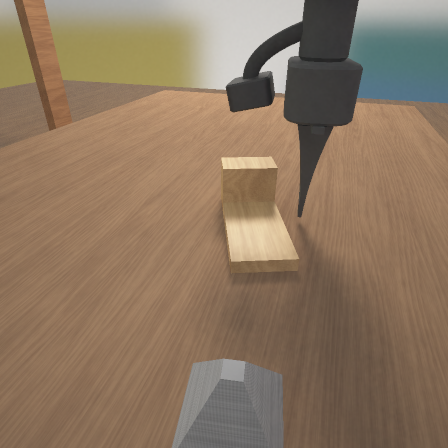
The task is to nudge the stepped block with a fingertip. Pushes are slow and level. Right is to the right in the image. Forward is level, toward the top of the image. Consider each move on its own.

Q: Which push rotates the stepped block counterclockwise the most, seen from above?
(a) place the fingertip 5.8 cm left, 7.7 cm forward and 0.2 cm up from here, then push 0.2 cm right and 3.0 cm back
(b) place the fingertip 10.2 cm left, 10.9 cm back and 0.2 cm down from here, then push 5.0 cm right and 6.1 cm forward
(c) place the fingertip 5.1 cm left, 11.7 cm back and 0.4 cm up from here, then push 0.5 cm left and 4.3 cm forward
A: (b)

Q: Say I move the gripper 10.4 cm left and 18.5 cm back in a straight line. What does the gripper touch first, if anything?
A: The stepped block

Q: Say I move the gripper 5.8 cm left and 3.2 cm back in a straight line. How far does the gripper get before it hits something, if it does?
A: About 2.2 cm

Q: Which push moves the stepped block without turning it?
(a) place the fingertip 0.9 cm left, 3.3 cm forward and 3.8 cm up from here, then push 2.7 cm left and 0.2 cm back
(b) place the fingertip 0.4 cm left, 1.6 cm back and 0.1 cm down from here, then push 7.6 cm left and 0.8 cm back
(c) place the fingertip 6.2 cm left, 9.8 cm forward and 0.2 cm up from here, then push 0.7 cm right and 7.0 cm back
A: (c)

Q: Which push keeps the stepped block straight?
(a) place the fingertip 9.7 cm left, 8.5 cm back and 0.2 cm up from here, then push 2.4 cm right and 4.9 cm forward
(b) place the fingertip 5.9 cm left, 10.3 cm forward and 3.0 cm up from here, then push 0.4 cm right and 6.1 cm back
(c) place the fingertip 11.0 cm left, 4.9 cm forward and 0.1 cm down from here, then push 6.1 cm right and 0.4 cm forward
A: (b)

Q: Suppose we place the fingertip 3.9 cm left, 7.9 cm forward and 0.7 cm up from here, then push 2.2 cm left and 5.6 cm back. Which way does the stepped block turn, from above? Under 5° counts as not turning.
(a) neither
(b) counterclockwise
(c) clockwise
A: b

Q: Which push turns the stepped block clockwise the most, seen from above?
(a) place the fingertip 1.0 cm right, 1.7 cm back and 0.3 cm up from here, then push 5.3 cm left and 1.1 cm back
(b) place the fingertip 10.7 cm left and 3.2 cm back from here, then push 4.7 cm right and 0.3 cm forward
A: (a)

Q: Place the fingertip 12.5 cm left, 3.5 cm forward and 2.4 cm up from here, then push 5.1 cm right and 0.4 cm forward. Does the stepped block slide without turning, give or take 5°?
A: No

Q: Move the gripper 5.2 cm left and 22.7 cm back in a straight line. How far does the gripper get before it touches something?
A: About 7.0 cm
